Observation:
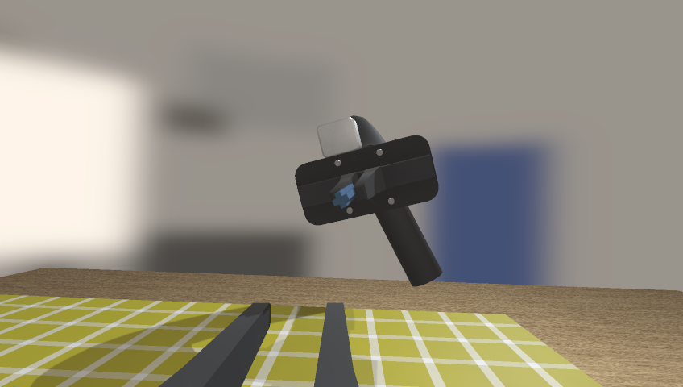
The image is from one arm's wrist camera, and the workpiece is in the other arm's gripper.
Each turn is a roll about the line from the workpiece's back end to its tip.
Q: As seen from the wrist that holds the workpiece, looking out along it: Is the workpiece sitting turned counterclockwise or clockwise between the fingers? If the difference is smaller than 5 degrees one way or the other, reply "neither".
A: clockwise
